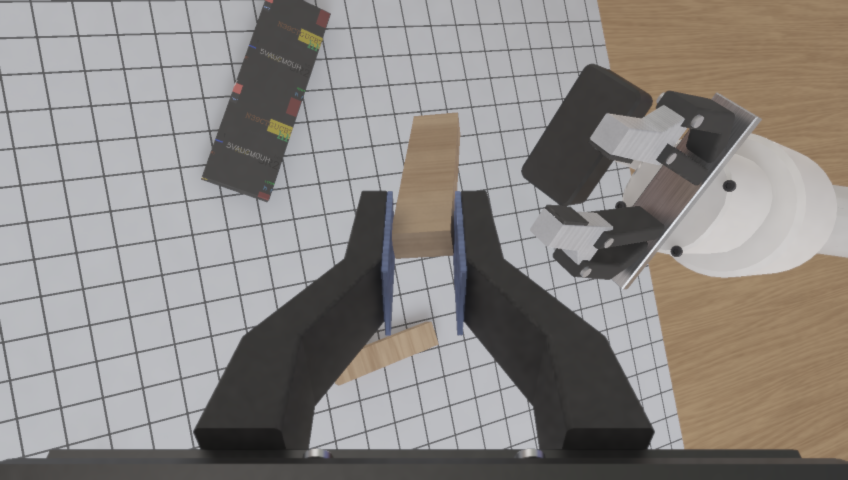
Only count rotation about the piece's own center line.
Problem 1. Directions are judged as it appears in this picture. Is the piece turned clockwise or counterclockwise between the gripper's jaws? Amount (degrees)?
counterclockwise, 7.5 deg
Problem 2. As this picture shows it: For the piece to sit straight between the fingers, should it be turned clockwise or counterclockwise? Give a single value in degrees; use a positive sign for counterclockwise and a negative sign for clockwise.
-7.5
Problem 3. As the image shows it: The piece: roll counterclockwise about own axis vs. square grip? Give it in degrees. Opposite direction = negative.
7.5
